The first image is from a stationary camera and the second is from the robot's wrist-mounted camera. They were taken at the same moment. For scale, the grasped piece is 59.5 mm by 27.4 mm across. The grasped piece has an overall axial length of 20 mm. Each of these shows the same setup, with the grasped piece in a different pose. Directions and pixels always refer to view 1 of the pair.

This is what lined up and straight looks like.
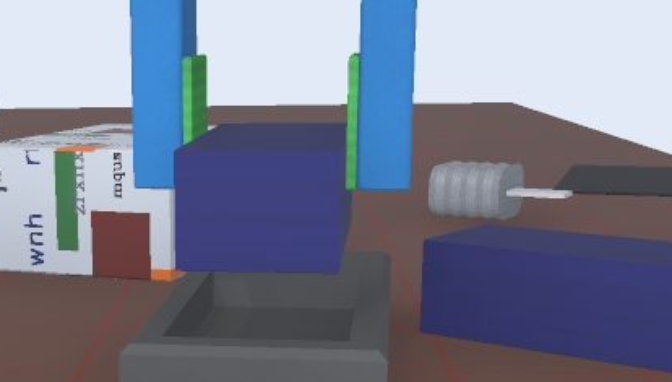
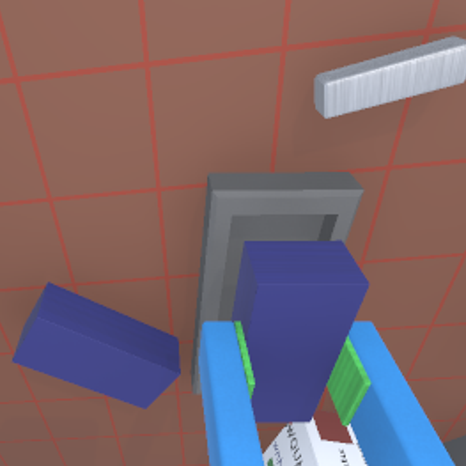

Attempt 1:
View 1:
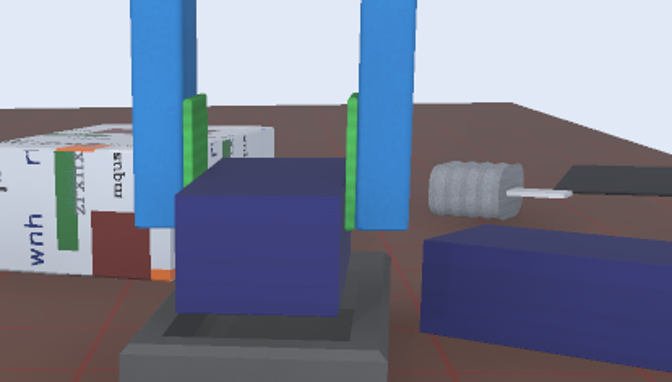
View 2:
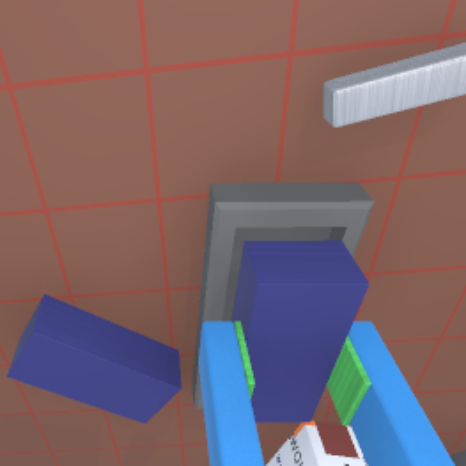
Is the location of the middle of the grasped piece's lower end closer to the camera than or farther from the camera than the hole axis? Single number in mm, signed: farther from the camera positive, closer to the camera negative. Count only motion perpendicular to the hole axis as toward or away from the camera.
0.0

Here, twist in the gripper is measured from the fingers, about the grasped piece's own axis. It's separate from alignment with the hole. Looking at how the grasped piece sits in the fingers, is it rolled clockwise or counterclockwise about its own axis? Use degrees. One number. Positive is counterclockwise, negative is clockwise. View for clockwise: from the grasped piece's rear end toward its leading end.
0

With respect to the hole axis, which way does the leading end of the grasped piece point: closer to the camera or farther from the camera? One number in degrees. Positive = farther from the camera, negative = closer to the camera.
0

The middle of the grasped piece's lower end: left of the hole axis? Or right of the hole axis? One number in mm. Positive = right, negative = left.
0.0
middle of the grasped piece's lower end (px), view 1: (272, 280)
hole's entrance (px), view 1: (272, 299)
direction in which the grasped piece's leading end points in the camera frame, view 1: [0.02, 0.96, 0.28]
